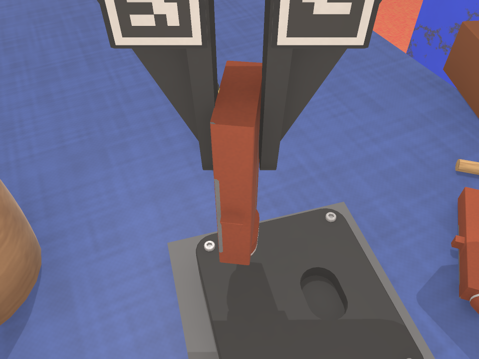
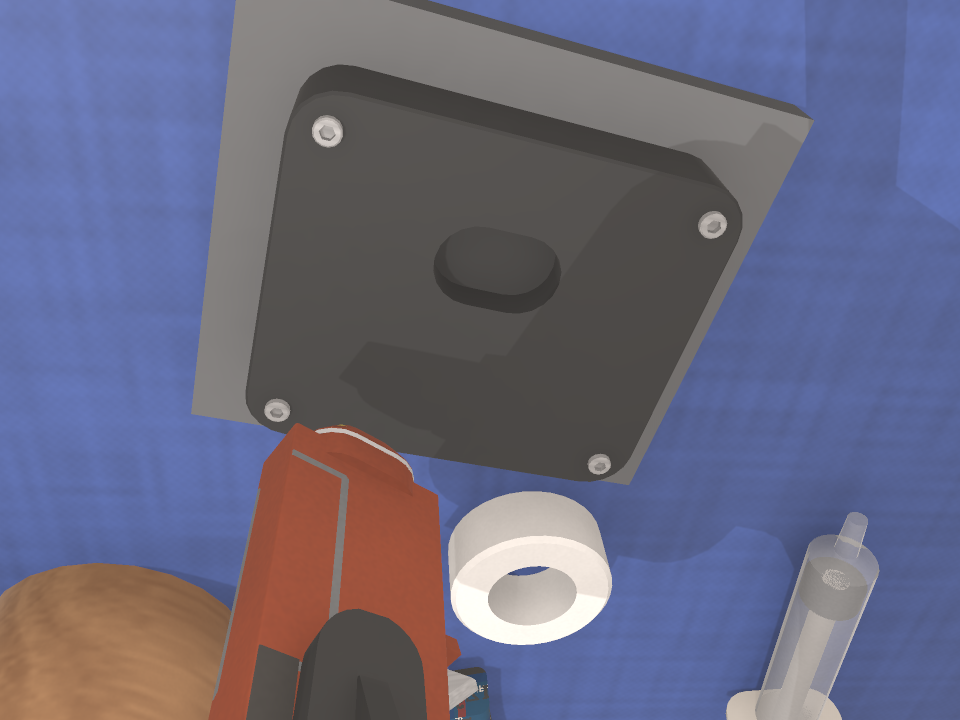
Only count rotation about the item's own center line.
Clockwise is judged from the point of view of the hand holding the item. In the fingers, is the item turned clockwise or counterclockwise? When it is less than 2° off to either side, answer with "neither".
clockwise
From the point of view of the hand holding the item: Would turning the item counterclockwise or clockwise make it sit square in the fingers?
counterclockwise
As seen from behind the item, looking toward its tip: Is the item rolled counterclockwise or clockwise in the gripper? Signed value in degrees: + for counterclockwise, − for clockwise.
-7.1
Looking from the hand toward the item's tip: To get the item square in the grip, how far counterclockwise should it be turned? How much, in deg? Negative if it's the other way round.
+7.1
